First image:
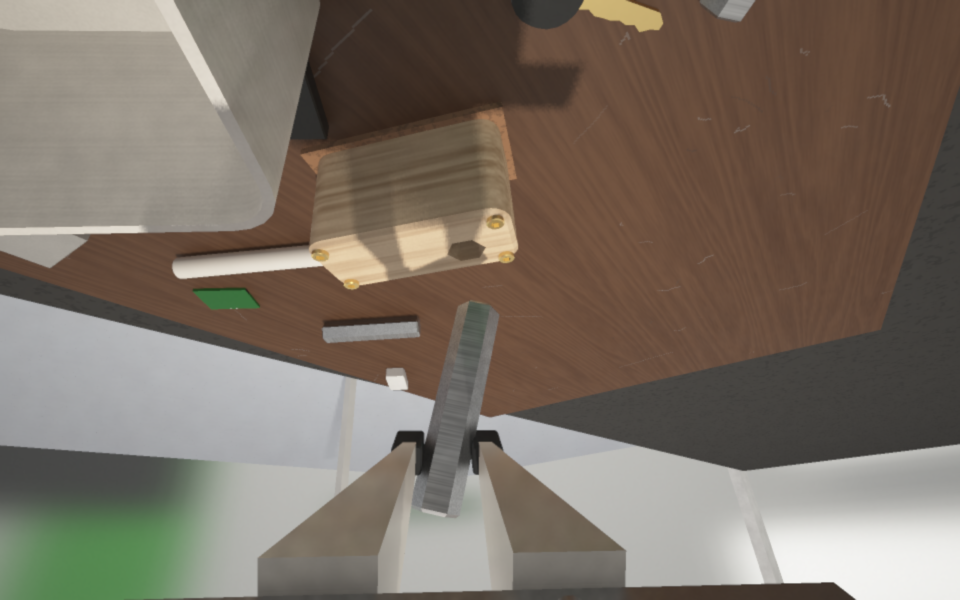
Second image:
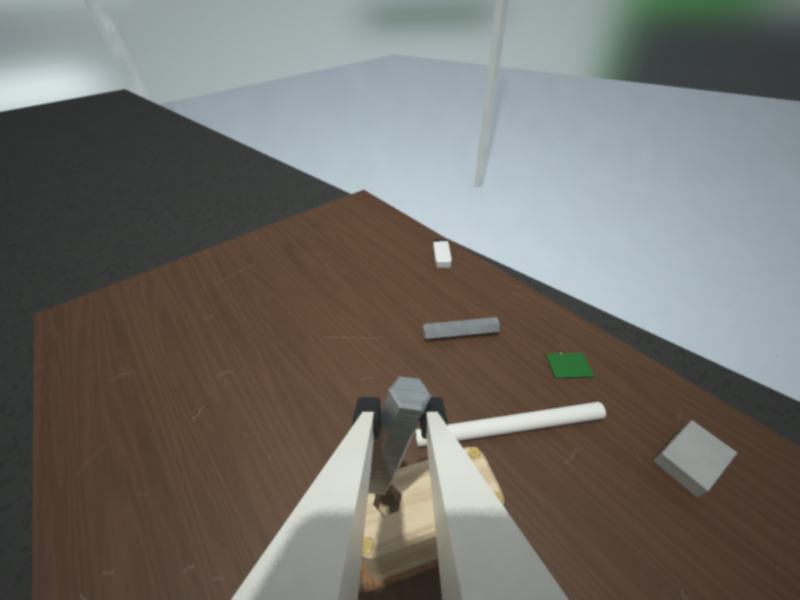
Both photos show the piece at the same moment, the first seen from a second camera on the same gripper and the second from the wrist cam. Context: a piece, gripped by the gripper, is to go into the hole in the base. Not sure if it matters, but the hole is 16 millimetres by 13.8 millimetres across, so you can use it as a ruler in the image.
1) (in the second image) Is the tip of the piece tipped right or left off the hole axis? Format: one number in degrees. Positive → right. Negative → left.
-16
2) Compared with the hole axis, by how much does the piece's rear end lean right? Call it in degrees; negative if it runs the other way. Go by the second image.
16
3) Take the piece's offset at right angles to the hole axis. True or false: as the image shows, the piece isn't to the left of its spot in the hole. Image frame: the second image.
False
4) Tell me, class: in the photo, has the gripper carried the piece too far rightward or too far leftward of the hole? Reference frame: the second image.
It has carried it too far leftward.
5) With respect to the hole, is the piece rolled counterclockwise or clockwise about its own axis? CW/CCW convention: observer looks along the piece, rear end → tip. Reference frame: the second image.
Clockwise
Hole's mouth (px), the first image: (466, 250)
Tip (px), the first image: (479, 307)
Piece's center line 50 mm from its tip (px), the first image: (448, 446)
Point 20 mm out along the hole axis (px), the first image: (469, 296)
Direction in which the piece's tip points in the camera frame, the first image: [0.20, -0.89, 0.40]
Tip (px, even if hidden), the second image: (376, 479)
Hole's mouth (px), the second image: (387, 499)
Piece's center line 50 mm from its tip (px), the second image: (398, 422)
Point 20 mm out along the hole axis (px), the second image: (384, 483)
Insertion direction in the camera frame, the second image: [0.06, 0.77, 0.64]
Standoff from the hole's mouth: 25 mm
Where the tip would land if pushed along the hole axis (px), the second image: (381, 499)
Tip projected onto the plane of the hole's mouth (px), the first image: (474, 250)
